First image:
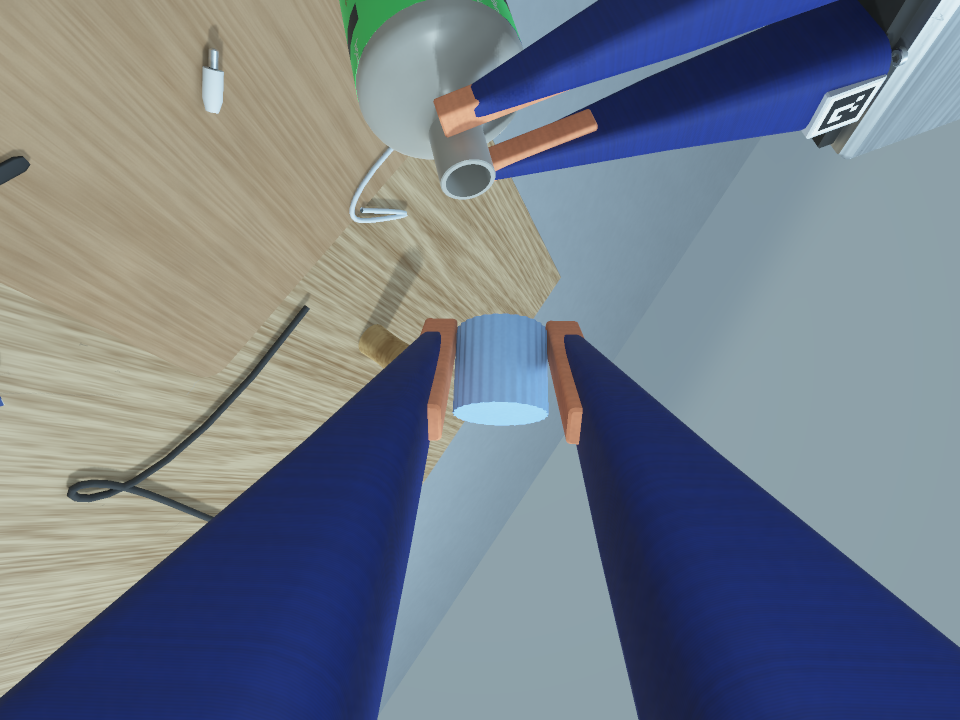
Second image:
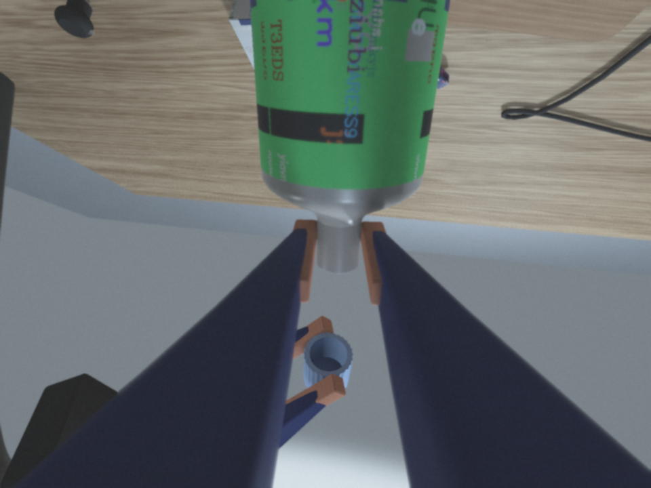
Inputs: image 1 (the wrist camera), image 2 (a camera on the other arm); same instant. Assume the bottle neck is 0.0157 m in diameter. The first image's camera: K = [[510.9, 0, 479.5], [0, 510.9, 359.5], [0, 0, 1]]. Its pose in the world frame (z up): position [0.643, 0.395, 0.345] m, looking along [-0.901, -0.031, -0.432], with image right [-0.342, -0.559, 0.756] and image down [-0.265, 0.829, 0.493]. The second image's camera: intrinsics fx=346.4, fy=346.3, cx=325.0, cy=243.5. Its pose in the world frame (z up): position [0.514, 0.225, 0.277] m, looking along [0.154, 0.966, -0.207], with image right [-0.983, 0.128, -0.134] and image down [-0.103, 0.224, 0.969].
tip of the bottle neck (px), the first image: (468, 181)
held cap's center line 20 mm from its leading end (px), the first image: (500, 413)
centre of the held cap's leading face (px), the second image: (328, 353)
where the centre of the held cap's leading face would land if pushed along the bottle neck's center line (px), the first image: (460, 177)
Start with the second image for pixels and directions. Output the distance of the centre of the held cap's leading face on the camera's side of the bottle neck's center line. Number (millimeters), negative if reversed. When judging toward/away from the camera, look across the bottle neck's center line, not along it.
-1.7
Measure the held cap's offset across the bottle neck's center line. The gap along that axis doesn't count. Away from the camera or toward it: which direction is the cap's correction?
Toward the camera.
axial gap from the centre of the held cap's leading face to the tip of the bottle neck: 47.7 mm
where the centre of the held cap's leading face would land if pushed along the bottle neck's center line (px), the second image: (331, 260)
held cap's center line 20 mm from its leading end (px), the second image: (326, 375)
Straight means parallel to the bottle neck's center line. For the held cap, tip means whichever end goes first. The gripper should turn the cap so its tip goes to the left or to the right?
So the tip goes to the left.
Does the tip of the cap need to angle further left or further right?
Further left
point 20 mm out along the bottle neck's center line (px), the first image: (484, 240)
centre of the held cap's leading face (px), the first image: (501, 332)
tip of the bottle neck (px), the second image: (337, 262)
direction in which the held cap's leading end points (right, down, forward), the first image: [0.03, -0.94, 0.35]
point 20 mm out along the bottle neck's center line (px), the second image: (335, 305)
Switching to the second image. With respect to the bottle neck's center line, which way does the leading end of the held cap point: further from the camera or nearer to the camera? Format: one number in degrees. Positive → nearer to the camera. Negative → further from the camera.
+14
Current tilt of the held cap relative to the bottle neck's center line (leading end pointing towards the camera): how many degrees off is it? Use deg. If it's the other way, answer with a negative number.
+14
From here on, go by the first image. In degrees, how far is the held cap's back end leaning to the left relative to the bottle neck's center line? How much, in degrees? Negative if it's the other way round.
+14
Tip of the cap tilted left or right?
Right
